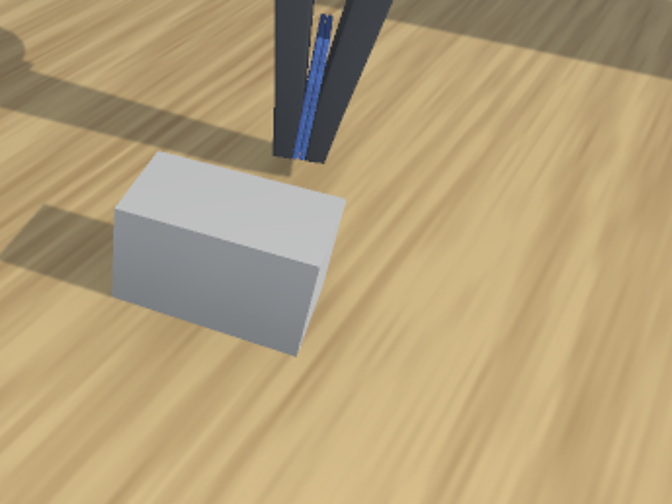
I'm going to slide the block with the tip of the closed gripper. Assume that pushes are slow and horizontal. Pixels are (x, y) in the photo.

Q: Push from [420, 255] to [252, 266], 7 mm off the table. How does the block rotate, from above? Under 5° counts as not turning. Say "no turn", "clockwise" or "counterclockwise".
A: no turn
